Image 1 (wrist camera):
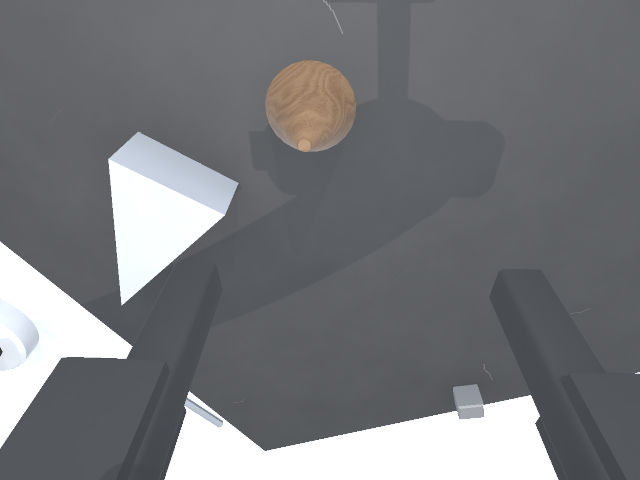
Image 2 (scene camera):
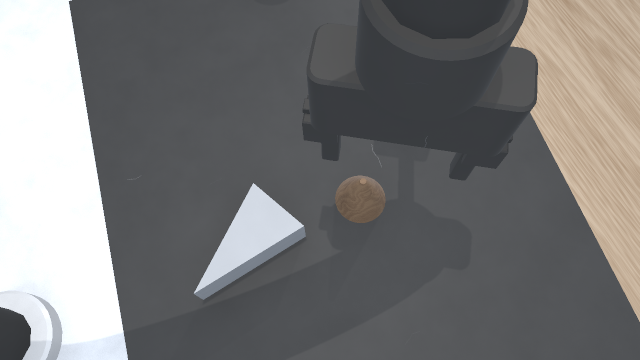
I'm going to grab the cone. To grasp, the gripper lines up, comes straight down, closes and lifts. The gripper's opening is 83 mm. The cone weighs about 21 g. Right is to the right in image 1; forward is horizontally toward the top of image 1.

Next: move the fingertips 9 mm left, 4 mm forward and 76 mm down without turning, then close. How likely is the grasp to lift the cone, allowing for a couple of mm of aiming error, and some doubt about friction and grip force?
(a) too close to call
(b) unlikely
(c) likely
a
